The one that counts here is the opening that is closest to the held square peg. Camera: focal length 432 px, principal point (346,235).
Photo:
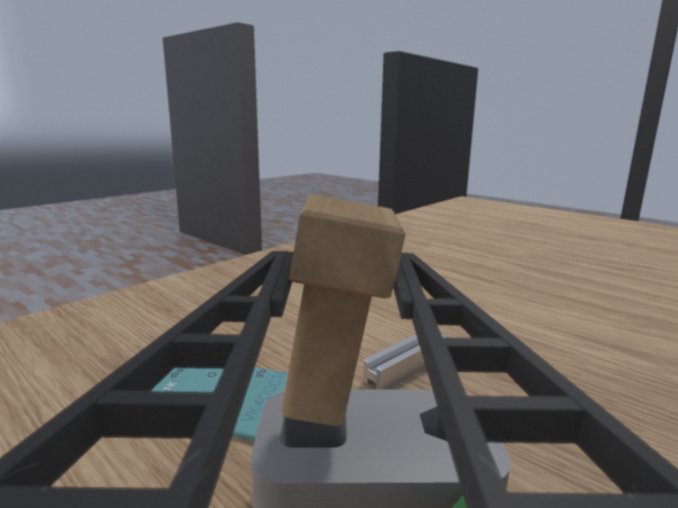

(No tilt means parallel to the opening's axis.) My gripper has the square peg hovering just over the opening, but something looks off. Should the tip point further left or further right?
Further right.

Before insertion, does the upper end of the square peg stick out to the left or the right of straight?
right

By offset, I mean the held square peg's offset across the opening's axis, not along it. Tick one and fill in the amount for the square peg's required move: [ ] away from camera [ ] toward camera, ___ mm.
Away from camera, 4.5 mm

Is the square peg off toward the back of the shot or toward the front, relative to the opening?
Toward the front

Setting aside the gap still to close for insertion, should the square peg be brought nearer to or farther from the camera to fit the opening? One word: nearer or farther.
farther
